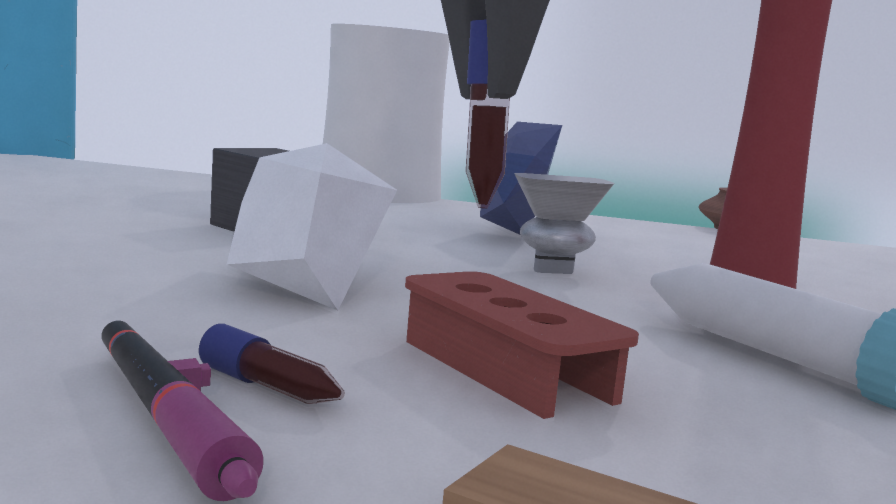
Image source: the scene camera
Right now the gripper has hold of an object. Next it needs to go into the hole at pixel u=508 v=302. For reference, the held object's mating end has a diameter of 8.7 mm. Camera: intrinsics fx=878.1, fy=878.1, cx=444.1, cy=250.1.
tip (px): (482, 207)
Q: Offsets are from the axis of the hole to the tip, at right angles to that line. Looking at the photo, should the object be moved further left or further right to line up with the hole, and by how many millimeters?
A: Further right, 8.1 mm
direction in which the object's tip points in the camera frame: [-0.06, 0.99, 0.13]
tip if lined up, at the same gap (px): (518, 200)
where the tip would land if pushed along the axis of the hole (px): (472, 317)
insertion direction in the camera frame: [-0.09, 0.98, 0.20]
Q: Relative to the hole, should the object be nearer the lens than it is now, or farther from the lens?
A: Farther
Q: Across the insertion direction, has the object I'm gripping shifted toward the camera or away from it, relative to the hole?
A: It has shifted toward the camera.
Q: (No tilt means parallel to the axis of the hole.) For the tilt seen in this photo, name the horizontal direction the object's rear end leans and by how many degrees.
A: Left, 2°
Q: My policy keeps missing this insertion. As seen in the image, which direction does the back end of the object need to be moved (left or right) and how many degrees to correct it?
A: Right, 2 degrees
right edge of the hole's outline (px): (527, 304)
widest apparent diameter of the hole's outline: 39 px
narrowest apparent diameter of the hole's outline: 9 px
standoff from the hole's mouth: 25.2 mm
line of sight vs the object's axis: 86°
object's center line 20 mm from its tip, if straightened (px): (491, 116)
